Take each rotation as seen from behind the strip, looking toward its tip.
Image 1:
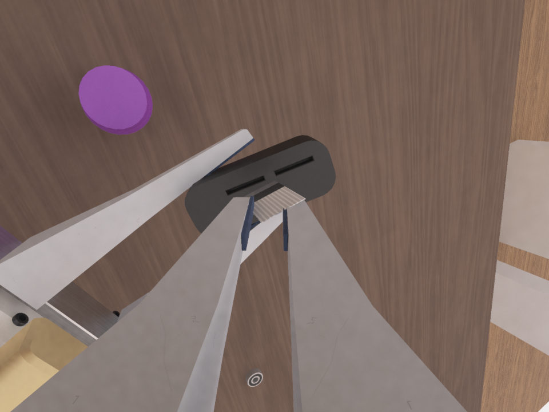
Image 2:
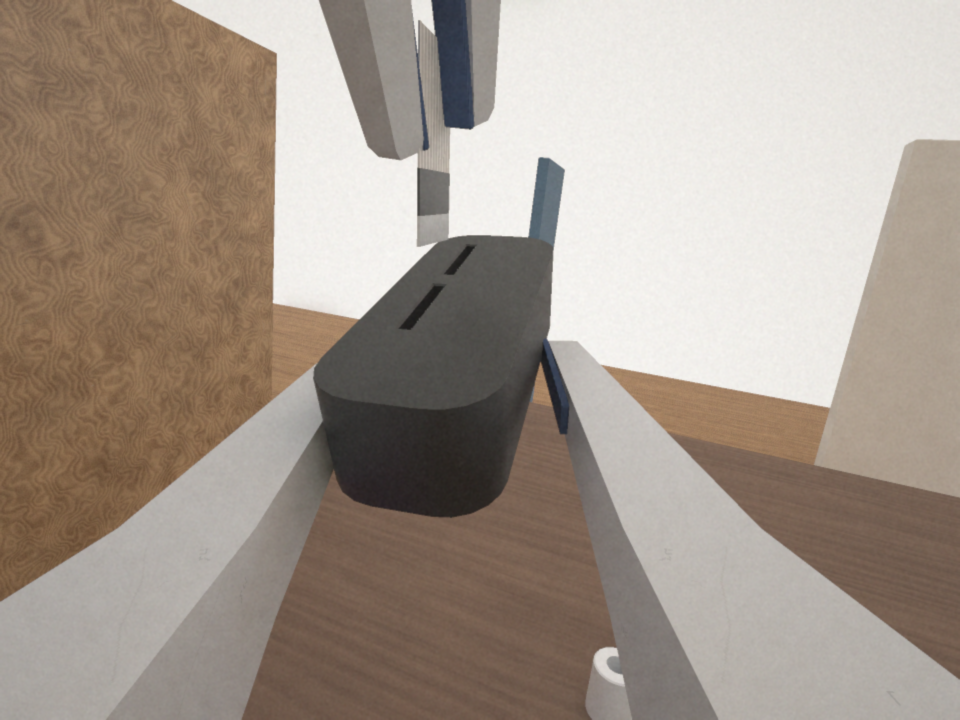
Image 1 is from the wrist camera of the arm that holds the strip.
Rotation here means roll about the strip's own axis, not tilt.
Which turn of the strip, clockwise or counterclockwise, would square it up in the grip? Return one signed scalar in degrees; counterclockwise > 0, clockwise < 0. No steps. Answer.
-23

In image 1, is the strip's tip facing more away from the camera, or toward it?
Away

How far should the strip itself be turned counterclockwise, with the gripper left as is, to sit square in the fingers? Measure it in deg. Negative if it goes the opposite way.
-23
